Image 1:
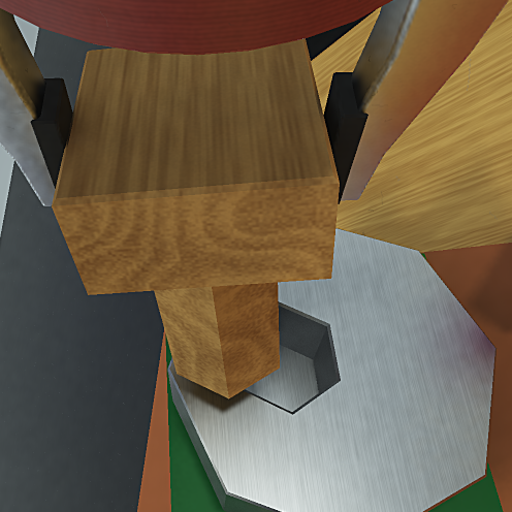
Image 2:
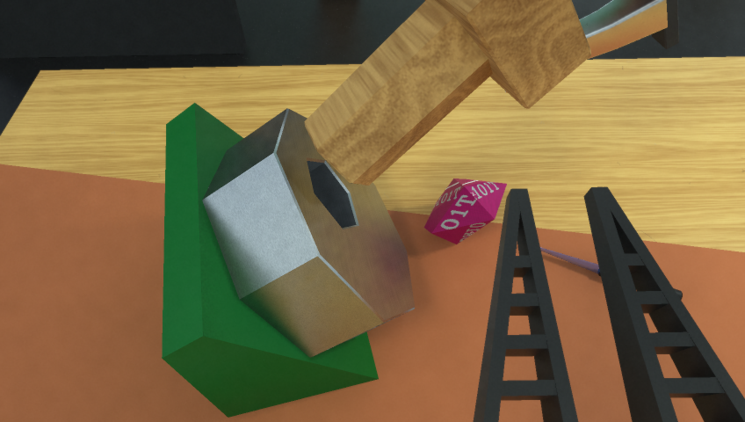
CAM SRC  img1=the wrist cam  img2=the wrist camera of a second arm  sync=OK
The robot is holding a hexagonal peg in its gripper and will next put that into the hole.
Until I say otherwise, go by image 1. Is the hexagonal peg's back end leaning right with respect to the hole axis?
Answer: no
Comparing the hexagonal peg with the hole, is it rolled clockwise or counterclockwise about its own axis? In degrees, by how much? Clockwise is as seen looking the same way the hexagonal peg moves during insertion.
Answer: 3° clockwise
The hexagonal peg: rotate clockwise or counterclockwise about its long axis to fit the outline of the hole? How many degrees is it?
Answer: 3° counterclockwise
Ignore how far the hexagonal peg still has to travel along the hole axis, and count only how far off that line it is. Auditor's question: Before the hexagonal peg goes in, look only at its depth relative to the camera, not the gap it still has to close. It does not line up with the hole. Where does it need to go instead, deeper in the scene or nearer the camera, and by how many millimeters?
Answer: Deeper in the scene, 7.6 mm
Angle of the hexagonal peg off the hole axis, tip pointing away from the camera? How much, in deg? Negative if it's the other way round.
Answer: -9
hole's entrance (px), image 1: (284, 354)
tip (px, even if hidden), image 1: (227, 346)
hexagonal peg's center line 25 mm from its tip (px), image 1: (221, 304)
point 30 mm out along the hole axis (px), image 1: (294, 321)
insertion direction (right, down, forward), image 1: [0.02, 0.54, 0.84]
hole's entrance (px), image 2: (333, 192)
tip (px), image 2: (335, 156)
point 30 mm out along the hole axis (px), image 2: (386, 161)
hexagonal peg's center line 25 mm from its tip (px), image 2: (378, 116)
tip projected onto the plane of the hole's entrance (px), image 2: (306, 174)
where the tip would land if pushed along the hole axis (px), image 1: (226, 362)
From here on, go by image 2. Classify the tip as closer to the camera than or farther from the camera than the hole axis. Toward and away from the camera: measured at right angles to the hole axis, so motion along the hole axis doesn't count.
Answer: closer
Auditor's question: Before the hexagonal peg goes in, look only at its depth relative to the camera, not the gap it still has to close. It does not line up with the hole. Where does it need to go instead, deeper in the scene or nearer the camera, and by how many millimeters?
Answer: Deeper in the scene, 16.6 mm
